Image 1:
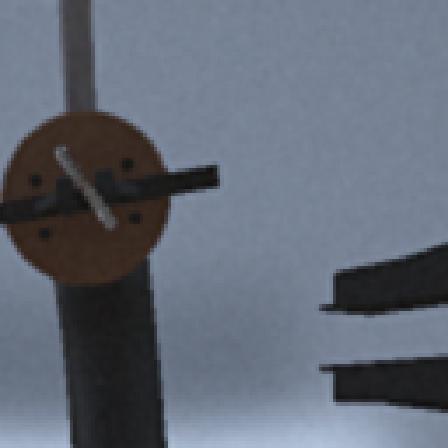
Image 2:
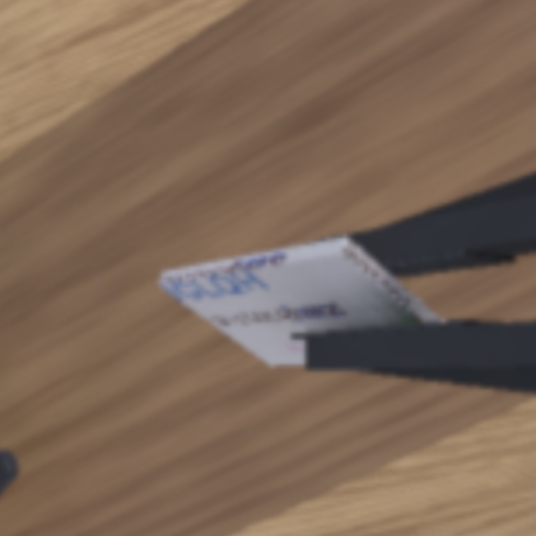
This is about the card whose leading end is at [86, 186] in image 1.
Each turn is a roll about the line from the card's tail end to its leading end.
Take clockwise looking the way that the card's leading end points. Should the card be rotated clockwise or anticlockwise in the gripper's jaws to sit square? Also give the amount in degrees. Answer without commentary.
Anticlockwise, 27 degrees

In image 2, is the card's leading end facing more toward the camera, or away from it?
Away

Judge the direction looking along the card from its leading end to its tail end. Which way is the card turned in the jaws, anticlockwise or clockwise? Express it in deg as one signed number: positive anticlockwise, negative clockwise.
27

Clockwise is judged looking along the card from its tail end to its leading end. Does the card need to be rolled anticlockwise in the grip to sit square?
Yes

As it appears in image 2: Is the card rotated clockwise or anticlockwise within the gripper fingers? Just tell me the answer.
Clockwise
